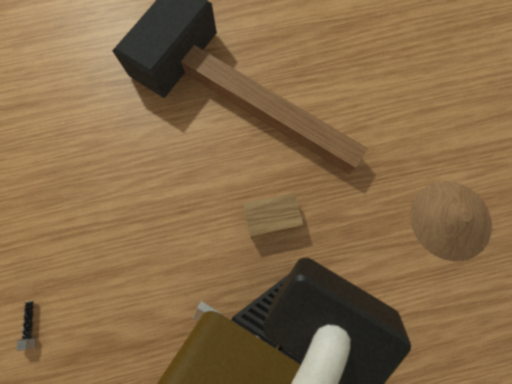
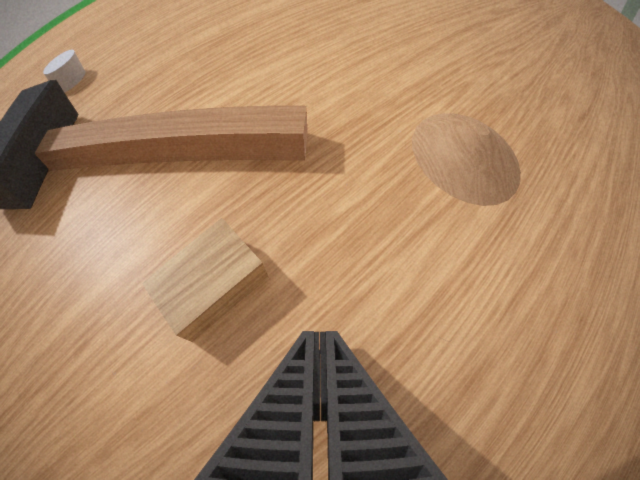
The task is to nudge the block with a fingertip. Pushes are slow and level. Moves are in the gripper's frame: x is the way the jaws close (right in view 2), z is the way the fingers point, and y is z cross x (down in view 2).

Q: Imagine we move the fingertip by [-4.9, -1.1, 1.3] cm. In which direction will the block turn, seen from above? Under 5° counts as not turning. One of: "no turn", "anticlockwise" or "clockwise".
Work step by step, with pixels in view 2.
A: The push goes from [319, 341] to [209, 299].
In view 2, it goes mostly left.
The center of mass is at [205, 280].
The push's line passes below the center of mass.
Pushing left, below the center of mass, turns it clockwise.
Answer: clockwise
